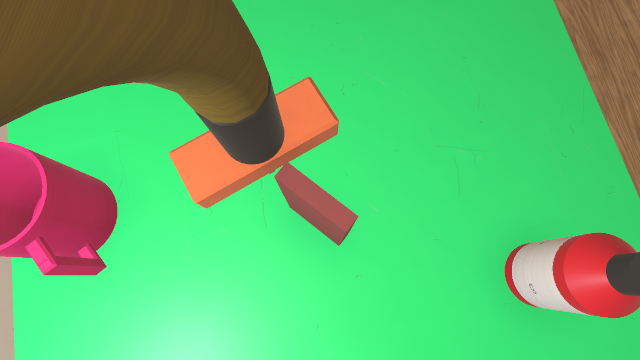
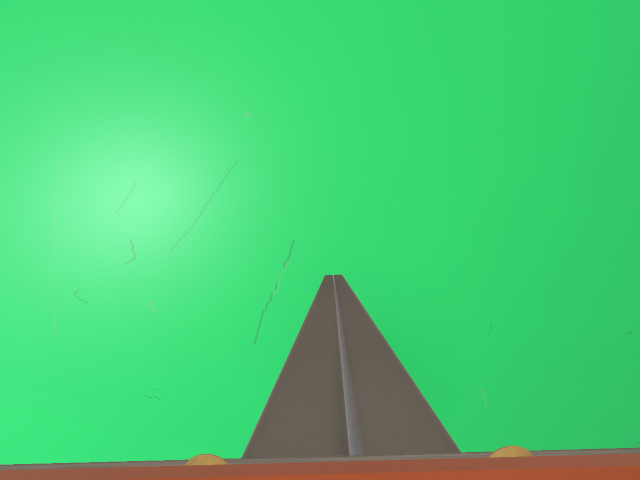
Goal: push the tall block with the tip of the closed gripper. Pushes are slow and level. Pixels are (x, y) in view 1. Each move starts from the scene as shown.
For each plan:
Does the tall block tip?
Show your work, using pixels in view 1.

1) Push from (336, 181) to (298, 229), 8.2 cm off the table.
Center of mass: (317, 210)
The push is 8.2 cm up, and the edge of the base is 0.7 cm past the center of mass.
Tipping takes table friction over about 0.1, and most tables have more.
Answer: Yes.

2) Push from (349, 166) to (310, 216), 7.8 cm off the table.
Center of mass: (317, 210)
The push is 7.8 cm up, and the edge of the base is 0.7 cm past the center of mass.
Tipping takes table friction over about 0.1, and most tables have more.
Answer: Yes.
